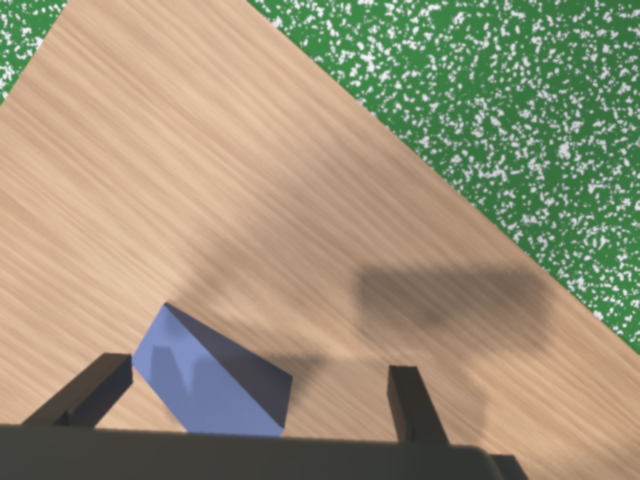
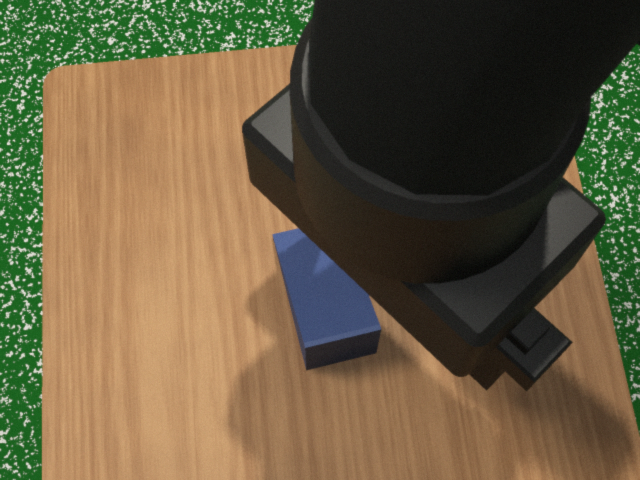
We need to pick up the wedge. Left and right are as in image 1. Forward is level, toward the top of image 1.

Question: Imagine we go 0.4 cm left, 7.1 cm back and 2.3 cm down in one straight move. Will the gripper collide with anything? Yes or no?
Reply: No
